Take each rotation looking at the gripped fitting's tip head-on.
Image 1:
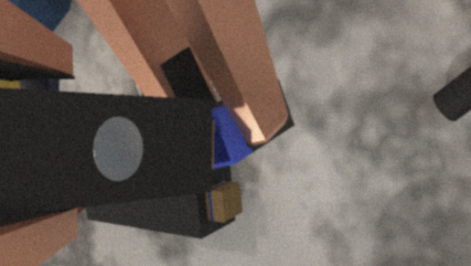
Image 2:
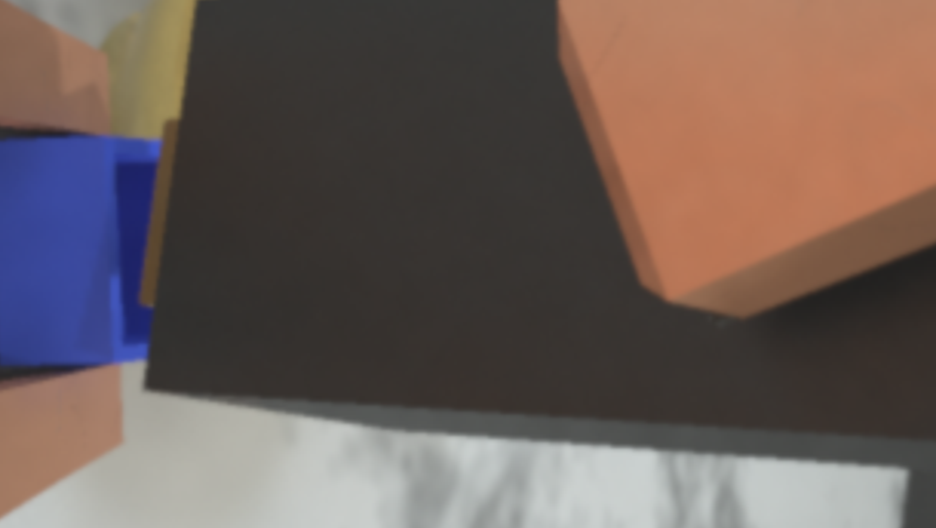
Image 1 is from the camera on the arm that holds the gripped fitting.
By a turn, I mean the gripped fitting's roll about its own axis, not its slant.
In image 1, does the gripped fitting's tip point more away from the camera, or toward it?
Away

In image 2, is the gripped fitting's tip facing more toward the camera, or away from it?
Away

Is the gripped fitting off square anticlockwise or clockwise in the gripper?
Anticlockwise
